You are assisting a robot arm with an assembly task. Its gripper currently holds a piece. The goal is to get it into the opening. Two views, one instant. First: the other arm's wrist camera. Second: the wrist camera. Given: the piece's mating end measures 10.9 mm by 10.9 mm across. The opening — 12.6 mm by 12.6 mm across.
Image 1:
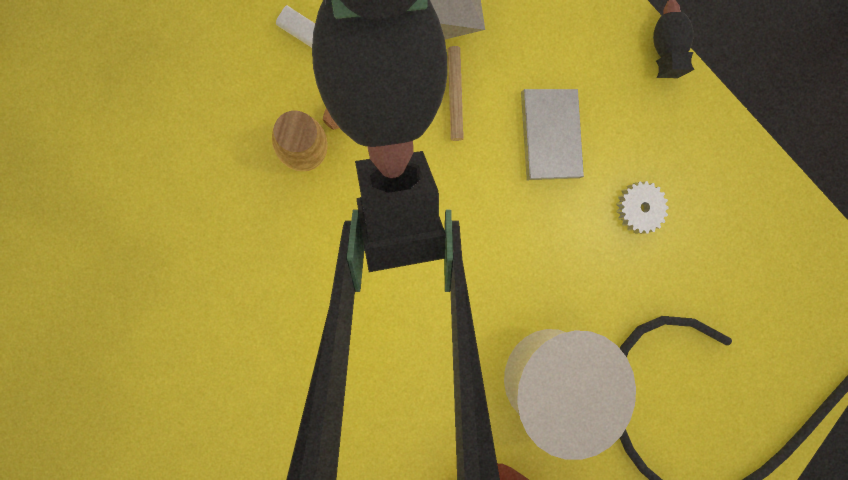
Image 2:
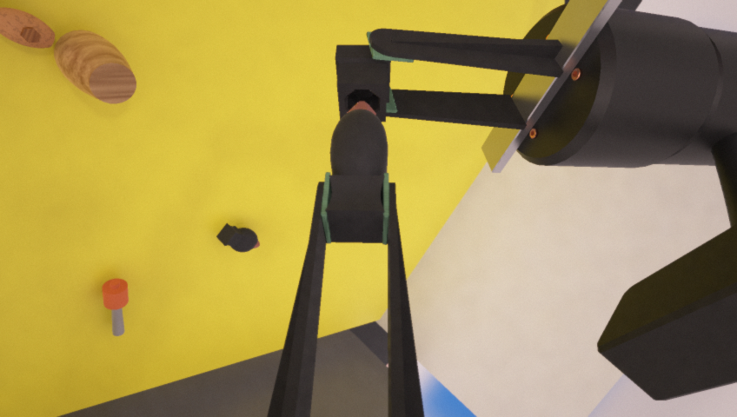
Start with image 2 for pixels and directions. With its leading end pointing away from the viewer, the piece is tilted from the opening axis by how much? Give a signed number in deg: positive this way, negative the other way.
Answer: -0.1

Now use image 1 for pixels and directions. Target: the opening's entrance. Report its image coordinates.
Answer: [394, 175]

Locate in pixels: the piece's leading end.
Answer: [392, 171]

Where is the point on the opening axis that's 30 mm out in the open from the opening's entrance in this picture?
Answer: [383, 60]

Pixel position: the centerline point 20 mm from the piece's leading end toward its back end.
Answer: [384, 99]

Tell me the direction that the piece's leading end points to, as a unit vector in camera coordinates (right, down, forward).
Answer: [0.04, 0.72, 0.69]

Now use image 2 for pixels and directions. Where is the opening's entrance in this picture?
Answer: [362, 103]

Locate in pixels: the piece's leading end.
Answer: [362, 106]

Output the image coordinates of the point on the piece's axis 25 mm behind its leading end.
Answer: [359, 153]

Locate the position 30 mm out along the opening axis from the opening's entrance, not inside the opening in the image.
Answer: [359, 160]

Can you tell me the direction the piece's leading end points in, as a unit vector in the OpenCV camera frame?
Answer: [0.02, -0.82, 0.57]

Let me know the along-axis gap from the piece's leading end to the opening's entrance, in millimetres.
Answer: 1.1

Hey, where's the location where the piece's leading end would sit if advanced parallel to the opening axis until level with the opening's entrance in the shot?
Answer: [362, 104]

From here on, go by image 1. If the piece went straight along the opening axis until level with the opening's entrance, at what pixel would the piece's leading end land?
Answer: [393, 175]
